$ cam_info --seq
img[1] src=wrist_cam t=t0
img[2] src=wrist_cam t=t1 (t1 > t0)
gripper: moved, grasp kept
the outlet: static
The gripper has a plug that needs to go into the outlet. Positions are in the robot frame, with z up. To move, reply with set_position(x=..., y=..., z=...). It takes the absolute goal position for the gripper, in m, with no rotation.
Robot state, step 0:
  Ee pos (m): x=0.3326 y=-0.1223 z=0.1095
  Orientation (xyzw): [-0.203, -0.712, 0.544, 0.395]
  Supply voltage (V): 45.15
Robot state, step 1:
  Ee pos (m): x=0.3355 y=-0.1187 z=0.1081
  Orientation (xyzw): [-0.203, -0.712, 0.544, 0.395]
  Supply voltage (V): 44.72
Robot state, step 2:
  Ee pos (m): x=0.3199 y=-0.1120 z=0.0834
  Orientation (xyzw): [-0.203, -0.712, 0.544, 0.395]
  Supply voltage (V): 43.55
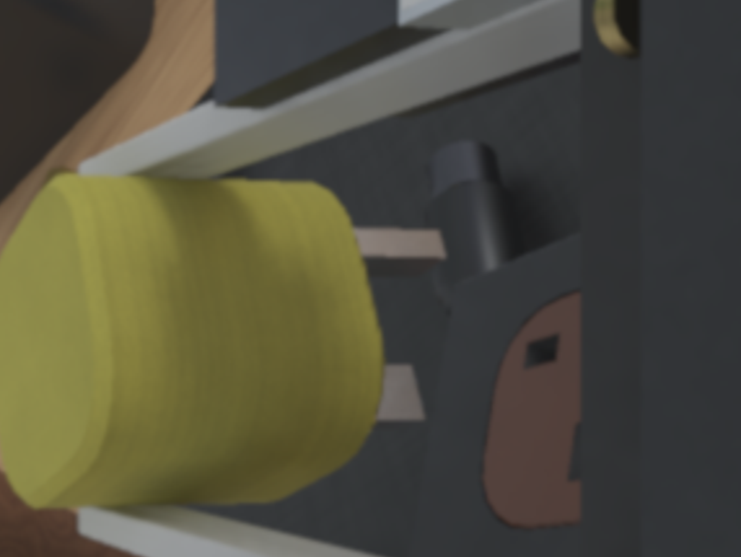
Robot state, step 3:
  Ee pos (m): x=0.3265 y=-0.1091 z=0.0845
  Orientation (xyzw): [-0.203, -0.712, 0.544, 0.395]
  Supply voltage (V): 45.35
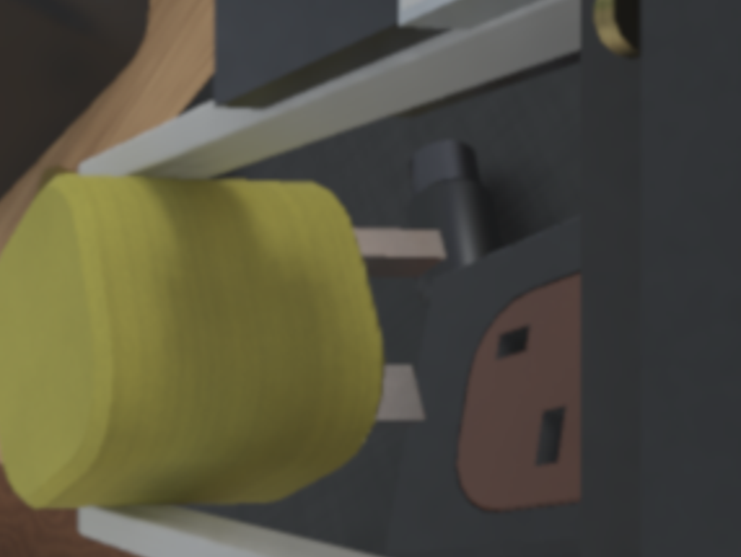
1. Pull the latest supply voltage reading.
45.35 V
